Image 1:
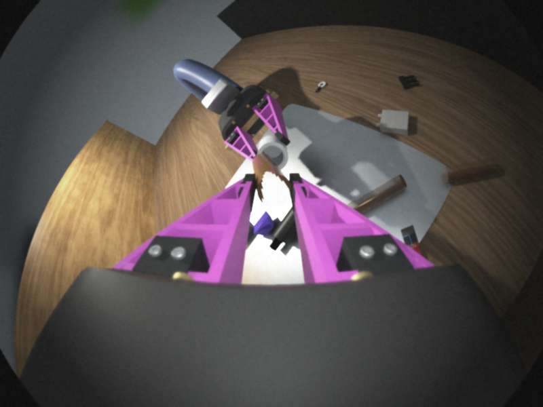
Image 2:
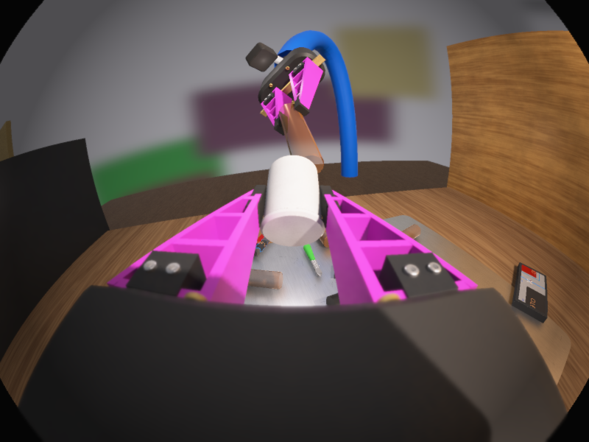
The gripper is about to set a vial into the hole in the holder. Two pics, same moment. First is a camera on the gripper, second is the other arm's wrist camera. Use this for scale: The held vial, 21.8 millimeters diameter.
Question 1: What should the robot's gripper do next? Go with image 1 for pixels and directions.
Swing the vial's tail end 7.2° left and 7.0° away from the camera, pivoting on its tip. Shift the vial 10.2 mm right and 6.7 mm toward the camera. Then slide it straight in.
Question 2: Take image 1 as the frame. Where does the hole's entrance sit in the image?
(272, 157)
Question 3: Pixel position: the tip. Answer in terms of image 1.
(262, 163)
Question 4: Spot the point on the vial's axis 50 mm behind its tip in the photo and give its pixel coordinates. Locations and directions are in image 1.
(267, 174)
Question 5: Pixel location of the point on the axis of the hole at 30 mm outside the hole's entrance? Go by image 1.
(272, 165)
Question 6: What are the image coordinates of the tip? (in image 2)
(309, 166)
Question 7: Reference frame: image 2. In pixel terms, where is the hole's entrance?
(293, 174)
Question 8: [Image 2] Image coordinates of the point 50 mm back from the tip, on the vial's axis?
(296, 131)
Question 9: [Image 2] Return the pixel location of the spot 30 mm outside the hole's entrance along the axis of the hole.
(293, 149)
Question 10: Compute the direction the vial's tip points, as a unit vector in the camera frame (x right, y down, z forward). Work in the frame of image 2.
[0.17, 0.80, -0.57]
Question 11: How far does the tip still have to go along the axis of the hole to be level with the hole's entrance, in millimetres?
3.2 mm
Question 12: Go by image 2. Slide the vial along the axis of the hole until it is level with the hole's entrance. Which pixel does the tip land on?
(309, 169)
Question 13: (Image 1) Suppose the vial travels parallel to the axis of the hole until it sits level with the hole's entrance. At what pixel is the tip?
(262, 162)
